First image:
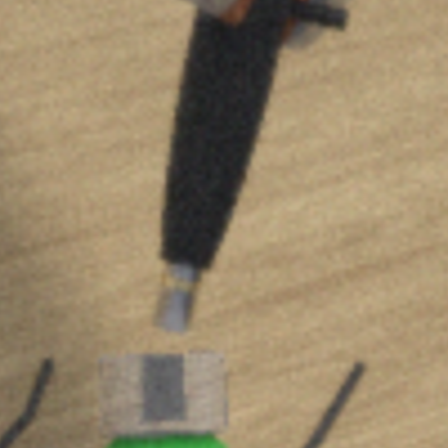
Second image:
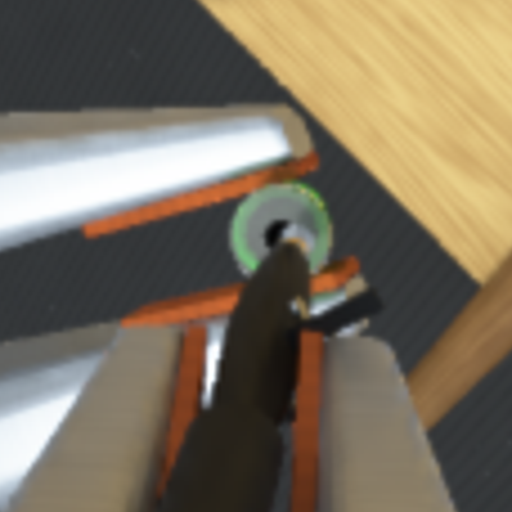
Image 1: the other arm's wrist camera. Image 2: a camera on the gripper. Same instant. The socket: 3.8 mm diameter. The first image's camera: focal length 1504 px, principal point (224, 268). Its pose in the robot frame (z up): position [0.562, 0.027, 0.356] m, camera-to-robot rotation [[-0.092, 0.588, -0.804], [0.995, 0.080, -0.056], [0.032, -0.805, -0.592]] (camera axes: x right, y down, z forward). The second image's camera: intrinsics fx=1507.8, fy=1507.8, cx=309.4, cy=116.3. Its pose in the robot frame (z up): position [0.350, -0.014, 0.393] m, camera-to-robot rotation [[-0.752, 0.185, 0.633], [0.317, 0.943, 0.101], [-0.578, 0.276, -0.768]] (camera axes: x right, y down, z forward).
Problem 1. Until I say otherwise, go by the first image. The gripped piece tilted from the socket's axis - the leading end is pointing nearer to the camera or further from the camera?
further

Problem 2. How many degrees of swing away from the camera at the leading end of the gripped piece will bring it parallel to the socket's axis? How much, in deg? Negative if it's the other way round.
-13

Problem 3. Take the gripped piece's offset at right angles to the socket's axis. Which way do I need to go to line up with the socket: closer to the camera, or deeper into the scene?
Closer to the camera.

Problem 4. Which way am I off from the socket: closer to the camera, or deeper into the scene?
Deeper into the scene.
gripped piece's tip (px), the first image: (170, 327)
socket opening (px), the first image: (161, 354)
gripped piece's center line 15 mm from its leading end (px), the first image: (207, 164)
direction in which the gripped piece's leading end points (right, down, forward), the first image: [-0.22, 0.96, 0.15]
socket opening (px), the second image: (280, 236)
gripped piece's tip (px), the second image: (296, 239)
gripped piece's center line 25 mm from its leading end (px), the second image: (266, 341)
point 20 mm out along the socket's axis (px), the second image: (276, 249)
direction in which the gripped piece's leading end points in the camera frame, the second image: [0.11, -0.30, 0.95]
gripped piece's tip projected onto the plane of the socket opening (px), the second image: (296, 238)
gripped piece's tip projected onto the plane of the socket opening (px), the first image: (171, 354)

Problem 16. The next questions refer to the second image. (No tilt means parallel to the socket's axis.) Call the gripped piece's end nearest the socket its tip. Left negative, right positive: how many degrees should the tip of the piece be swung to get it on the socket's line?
-6°
